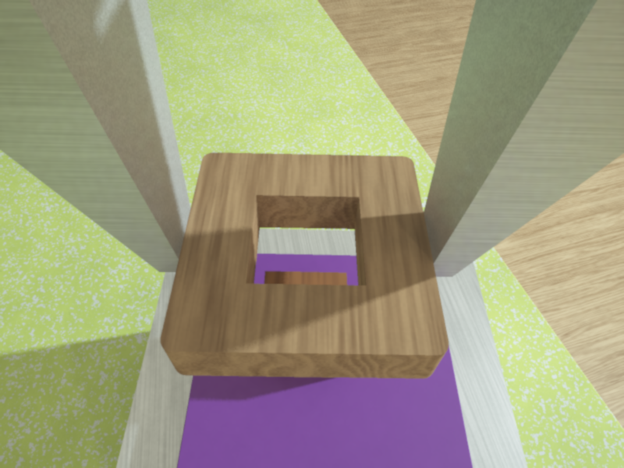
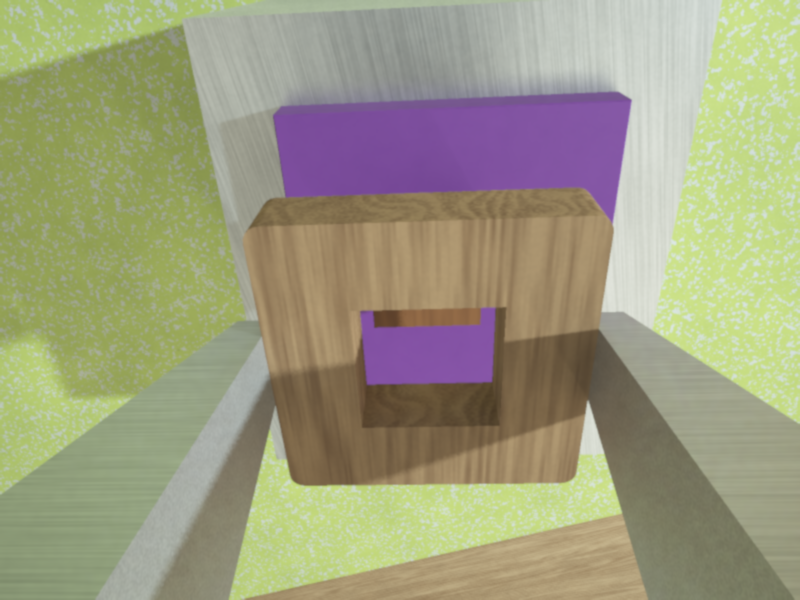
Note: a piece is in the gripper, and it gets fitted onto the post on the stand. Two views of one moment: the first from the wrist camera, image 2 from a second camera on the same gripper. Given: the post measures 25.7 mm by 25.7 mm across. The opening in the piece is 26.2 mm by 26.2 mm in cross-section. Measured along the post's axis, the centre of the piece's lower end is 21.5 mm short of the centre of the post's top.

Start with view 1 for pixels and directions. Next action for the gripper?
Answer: It's lined up and straight, so push it straight on.
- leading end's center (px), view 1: x=306, y=267
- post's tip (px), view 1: x=305, y=308
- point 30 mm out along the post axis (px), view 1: x=307, y=248
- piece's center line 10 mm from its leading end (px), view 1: x=306, y=244
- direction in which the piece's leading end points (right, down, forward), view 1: [-0.02, 0.62, 0.79]
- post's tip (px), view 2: x=425, y=279
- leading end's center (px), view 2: x=427, y=331
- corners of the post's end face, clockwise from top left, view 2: x=366, y=229, x=483, y=225, x=480, y=324, x=374, y=327
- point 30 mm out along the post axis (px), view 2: x=428, y=356
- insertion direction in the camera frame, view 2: [0.02, -0.51, 0.86]
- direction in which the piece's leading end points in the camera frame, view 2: [0.03, -0.51, 0.86]
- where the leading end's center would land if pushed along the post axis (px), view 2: x=425, y=279
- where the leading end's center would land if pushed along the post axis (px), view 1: x=305, y=308
